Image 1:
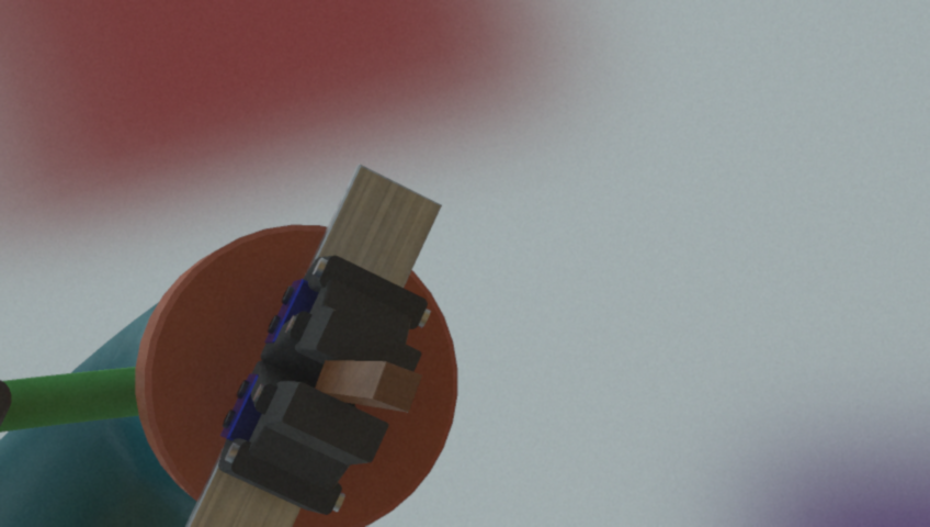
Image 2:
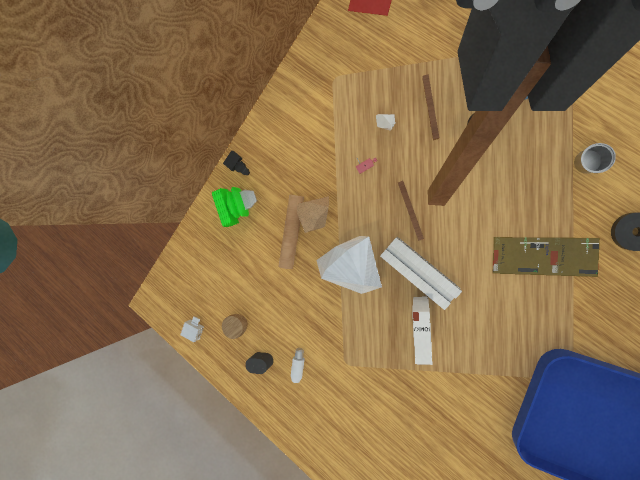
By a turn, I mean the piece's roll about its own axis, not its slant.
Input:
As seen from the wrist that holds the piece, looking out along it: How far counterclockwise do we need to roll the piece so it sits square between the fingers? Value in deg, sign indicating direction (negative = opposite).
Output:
4.8

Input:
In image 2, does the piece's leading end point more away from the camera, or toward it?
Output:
away

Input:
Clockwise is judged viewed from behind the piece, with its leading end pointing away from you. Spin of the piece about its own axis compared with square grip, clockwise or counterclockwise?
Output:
clockwise

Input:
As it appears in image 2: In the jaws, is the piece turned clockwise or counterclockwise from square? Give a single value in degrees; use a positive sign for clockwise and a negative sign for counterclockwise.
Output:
4.8

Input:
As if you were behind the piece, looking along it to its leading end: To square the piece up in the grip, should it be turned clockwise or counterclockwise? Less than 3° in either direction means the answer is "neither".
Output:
counterclockwise
